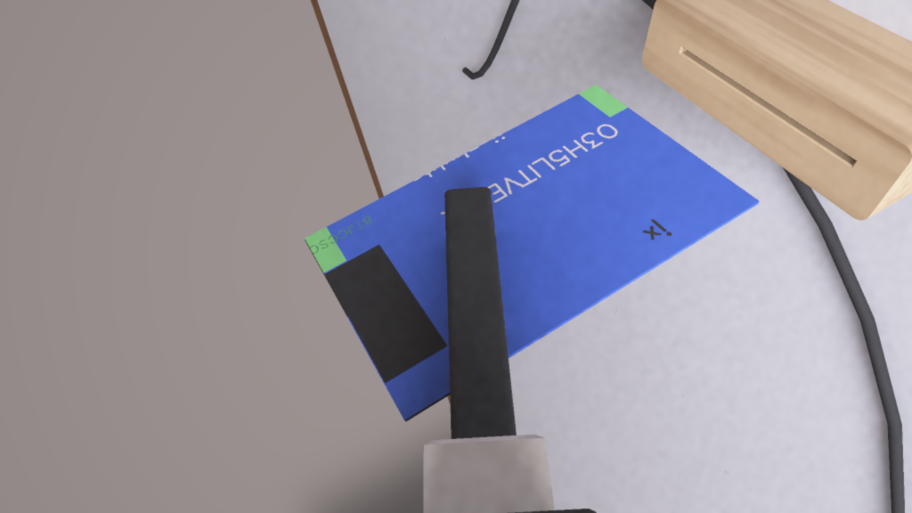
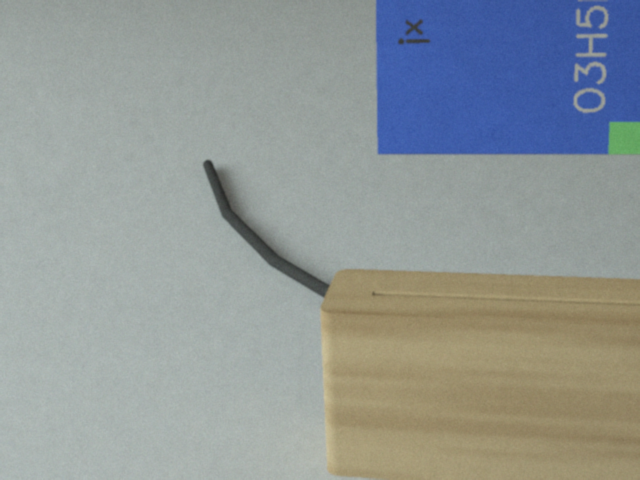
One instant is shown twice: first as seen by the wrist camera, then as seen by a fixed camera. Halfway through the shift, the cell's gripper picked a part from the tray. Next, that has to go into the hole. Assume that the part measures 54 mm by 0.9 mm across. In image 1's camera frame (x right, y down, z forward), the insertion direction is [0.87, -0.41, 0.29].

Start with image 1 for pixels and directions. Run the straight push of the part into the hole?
No. Swing the part's back end 4 degrees up in the image and 5 degrees closer to the camera, pivoting on its tip. Twist it 3 degrees clockwise, as seen from its back end. Shift the part 1 mm down in the image. Then push it straight in.
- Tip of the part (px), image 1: [668, 137]
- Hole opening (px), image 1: [758, 101]
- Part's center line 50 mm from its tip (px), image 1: [492, 236]
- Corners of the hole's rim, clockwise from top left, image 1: [683, 49], [851, 159], [848, 164], [682, 54]
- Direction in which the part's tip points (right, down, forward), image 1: [0.85, -0.48, 0.19]
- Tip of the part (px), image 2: [526, 154]
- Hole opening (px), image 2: [516, 298]
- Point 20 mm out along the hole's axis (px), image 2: [519, 198]
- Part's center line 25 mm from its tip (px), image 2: [530, 13]
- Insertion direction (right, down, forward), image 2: [0.04, 0.93, 0.35]
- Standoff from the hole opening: 29 mm
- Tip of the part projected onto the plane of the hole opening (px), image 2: [523, 299]
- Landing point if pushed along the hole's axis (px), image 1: [755, 97]
